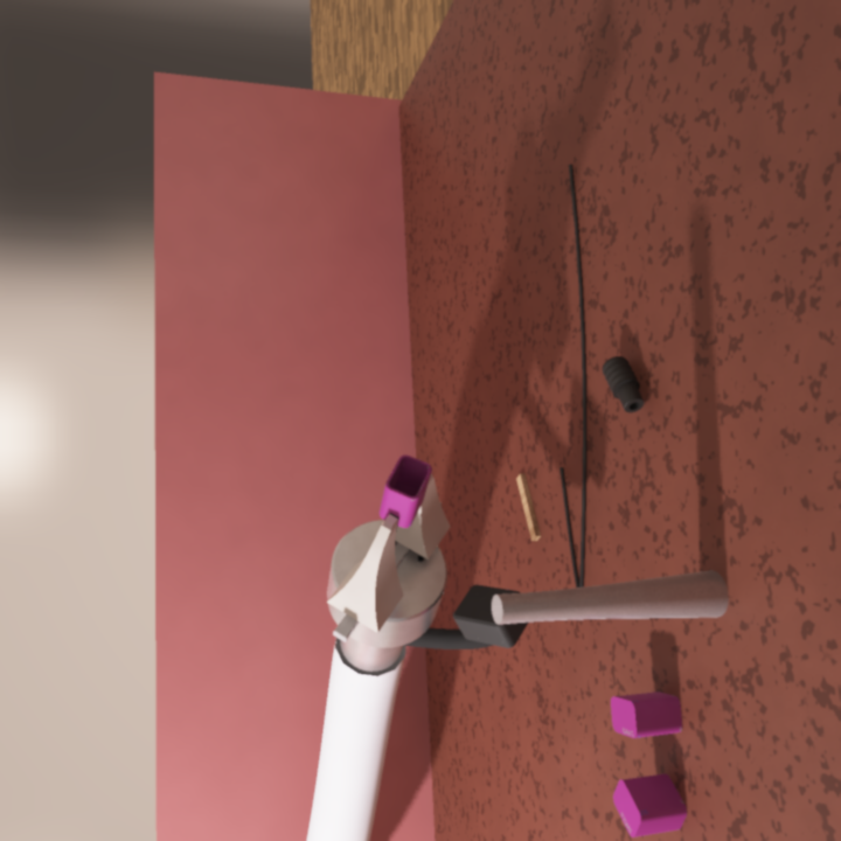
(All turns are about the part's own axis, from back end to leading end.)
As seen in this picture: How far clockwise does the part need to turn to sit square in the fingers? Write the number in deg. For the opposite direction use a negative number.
7.9

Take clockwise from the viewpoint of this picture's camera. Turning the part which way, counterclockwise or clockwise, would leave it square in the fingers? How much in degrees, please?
Clockwise, 7.9°
